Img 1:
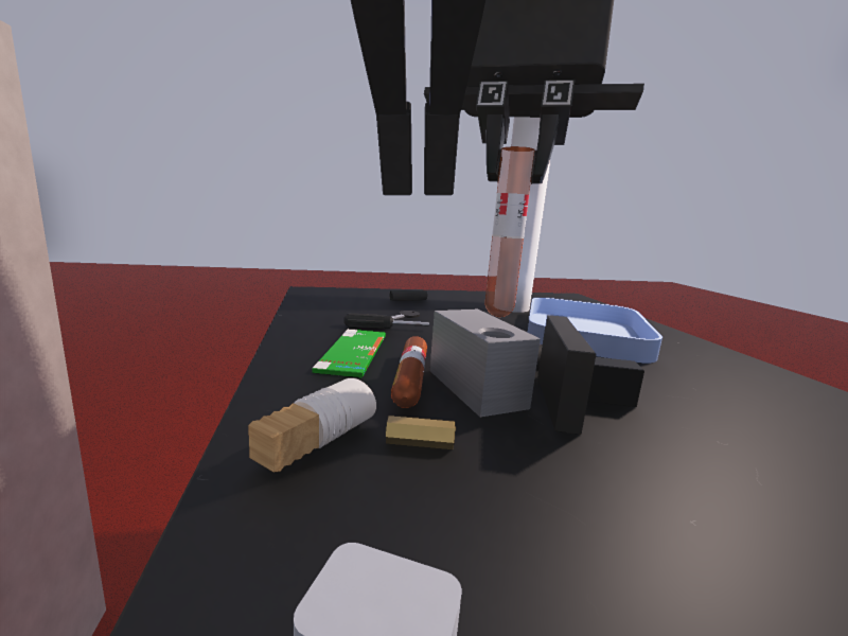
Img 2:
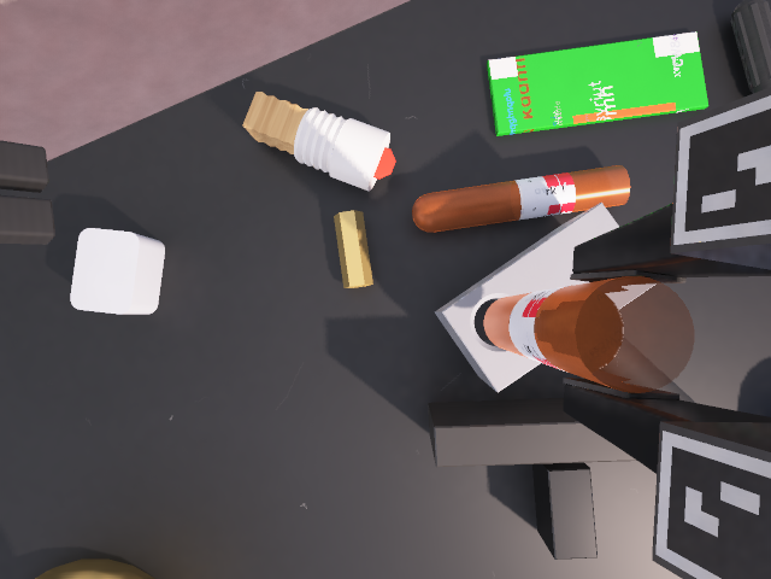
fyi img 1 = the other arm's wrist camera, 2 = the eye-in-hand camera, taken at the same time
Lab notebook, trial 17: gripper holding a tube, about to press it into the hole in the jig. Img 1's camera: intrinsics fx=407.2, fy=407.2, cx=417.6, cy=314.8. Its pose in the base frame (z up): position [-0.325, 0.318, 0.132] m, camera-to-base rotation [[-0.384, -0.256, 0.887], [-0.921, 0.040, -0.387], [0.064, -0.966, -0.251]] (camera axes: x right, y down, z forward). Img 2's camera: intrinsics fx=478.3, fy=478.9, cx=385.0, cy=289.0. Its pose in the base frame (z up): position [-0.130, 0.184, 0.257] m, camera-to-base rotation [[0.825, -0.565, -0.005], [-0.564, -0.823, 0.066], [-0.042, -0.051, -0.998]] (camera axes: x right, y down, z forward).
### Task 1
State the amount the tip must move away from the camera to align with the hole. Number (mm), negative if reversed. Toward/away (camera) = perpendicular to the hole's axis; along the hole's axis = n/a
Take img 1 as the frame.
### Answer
0.0
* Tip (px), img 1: (498, 316)
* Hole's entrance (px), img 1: (496, 332)
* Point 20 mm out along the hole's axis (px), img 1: (499, 304)
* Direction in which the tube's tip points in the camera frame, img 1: [-0.06, 0.97, 0.25]
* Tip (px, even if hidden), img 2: (505, 322)
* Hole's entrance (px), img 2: (499, 322)
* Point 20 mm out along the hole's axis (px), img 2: (510, 323)
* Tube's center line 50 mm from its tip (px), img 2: (540, 325)
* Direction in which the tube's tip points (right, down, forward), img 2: [0.04, 0.05, 1.00]
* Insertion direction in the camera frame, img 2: [0.04, 0.05, 1.00]
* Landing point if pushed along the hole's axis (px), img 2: (499, 322)
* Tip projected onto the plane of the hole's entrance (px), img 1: (496, 332)
